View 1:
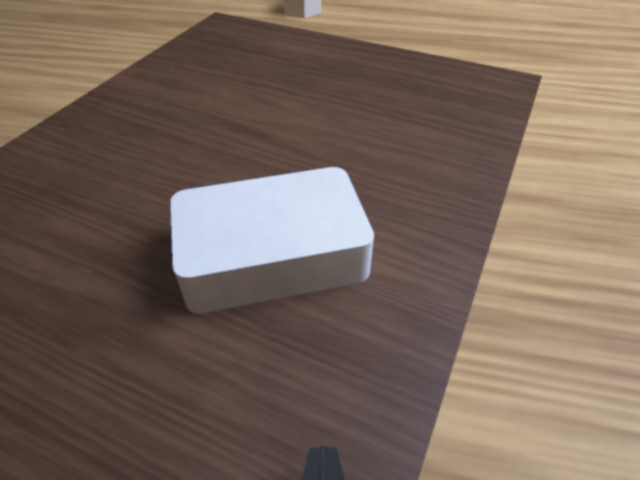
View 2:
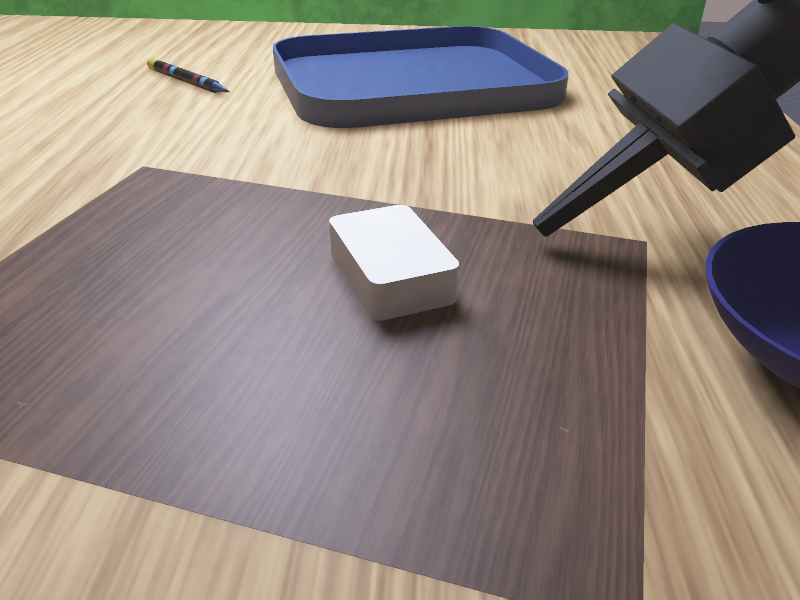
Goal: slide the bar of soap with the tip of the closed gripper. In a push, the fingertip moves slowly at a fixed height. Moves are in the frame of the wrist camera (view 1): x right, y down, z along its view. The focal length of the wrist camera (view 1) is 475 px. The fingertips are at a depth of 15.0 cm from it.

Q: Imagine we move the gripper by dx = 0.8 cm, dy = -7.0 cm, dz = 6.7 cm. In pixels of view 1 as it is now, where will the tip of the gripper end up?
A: [340, 241]

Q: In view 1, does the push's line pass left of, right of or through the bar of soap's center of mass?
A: Right of it

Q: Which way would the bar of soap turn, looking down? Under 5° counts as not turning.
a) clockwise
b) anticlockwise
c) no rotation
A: b
